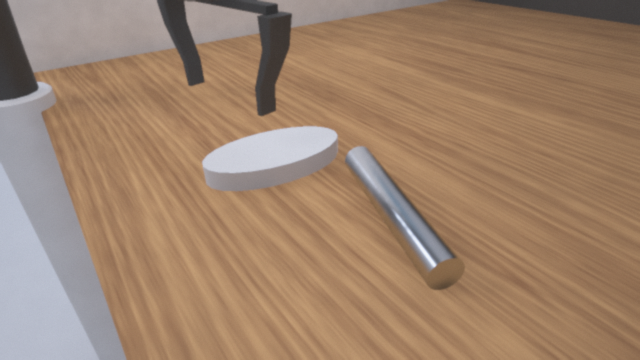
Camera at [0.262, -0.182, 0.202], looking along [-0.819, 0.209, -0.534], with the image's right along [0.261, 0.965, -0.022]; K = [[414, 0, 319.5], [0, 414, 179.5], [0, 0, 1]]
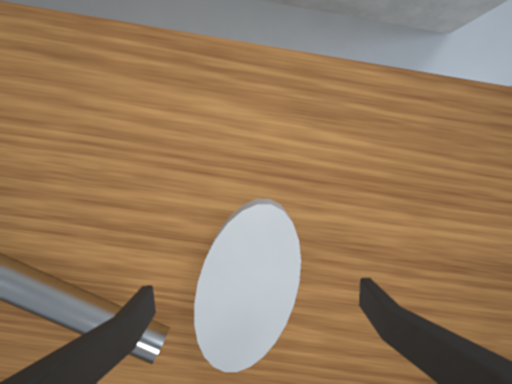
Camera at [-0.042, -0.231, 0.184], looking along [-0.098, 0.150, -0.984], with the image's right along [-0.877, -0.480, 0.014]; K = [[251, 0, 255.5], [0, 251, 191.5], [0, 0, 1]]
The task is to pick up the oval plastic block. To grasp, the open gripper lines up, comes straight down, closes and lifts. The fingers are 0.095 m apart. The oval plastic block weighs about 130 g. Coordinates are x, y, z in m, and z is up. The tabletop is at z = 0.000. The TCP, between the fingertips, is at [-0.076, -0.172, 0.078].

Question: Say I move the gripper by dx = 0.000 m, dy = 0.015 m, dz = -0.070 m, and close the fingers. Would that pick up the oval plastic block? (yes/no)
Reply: yes

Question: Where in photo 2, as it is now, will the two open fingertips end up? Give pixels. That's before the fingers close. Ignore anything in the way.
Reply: [182, 259] and [309, 255]

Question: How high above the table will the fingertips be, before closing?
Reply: 0.008 m

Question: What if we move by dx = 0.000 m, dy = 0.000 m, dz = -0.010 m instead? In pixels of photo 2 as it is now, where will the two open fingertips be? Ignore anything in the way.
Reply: [162, 288] and [351, 281]

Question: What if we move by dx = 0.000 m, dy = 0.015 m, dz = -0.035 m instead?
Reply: [165, 284] and [321, 279]

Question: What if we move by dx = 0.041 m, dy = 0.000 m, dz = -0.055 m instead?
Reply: [130, 223] and [273, 218]

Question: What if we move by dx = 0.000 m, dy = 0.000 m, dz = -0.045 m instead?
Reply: [181, 257] and [329, 252]
